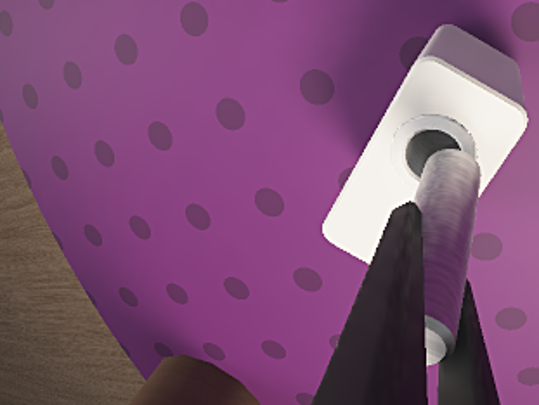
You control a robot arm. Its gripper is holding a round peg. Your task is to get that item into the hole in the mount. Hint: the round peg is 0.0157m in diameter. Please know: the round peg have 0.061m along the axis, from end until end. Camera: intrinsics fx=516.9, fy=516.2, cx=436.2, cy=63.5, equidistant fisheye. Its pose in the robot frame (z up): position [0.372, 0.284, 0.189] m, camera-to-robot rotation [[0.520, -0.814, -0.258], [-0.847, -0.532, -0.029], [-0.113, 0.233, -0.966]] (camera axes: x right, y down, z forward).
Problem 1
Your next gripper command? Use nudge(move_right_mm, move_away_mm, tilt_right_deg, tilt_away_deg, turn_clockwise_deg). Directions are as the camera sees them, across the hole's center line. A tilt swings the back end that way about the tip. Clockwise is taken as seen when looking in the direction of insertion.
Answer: nudge(-6.3, -0.7, 1, -7, 0)

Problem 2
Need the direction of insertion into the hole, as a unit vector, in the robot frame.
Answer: [0.00, 0.00, -1.00]

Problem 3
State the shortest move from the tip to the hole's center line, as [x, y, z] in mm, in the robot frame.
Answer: [-1.4, 6.2, 0.0]

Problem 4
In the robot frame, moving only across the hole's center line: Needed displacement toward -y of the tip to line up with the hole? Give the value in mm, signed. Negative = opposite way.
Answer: -6.2
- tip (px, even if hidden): (453, 171)
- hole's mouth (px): (433, 157)
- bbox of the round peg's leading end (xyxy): [430, 151, 476, 190]
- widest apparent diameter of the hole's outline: 58 px
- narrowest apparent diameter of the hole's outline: 52 px
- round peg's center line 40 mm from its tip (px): (429, 269)
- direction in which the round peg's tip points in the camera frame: [0.15, -0.34, 0.93]
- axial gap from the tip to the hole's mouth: 4.2 mm
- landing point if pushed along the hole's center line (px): (454, 164)
